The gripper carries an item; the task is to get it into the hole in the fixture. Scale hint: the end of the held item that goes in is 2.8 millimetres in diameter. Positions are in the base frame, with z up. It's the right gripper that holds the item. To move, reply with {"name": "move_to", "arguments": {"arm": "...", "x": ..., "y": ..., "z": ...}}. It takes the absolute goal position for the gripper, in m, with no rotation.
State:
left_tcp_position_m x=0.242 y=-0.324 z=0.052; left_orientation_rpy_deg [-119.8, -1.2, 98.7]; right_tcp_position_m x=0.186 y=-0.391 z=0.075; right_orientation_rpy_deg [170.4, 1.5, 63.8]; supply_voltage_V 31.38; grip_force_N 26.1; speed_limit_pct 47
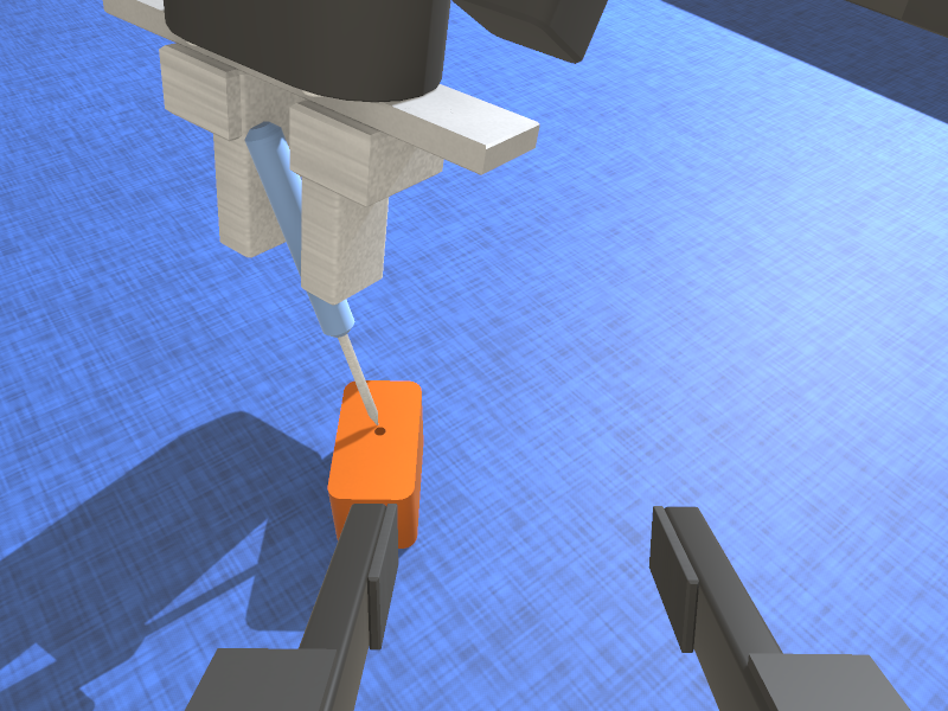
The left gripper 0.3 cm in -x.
{"name": "move_to", "arguments": {"arm": "left", "x": 0.239, "y": -0.324, "z": 0.052}}
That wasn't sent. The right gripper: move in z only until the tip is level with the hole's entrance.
{"name": "move_to", "arguments": {"arm": "right", "x": 0.186, "y": -0.391, "z": 0.075}}
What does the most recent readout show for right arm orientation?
[170.4, 1.5, 63.8]
